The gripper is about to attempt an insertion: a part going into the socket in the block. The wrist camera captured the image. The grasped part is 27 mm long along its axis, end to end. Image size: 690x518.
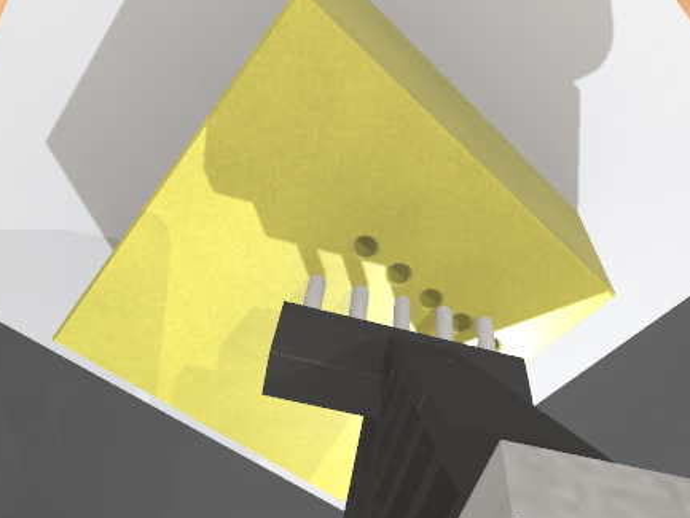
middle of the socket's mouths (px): [430, 300]
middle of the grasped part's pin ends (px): [402, 303]
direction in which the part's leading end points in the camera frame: [0.01, -0.65, 0.76]
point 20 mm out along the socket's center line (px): [434, 367]
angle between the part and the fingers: 1.3°
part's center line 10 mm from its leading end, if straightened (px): [402, 334]
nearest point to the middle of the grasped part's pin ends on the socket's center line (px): [430, 304]
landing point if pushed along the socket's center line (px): [402, 299]
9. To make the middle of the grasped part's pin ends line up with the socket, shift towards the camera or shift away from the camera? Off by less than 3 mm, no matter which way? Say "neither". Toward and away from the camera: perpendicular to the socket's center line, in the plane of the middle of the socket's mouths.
neither
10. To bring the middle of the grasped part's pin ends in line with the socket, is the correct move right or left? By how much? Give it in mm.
right, 5.2 mm
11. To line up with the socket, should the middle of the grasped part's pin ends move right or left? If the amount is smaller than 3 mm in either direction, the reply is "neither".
right
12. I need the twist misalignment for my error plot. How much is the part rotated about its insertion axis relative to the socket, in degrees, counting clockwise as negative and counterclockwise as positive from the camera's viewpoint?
26.6°
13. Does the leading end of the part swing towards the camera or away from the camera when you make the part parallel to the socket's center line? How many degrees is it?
away, 1.0°
